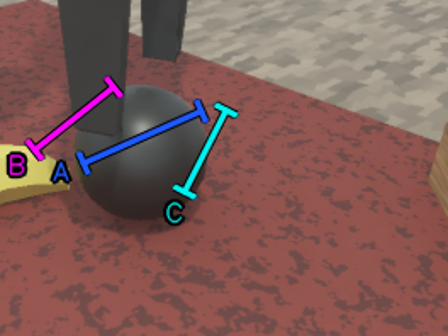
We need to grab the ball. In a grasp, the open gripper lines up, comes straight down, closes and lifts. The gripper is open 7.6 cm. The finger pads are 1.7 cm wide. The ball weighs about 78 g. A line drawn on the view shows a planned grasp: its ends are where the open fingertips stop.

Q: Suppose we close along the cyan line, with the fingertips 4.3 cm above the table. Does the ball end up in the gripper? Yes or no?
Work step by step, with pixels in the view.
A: Open fingertips: [184, 191] and [226, 110]
Way in: clear.
The fingers overlap it by 1.0 cm from their tips.
They only catch its edge, so the first finger pushes it aside.
Answer: No
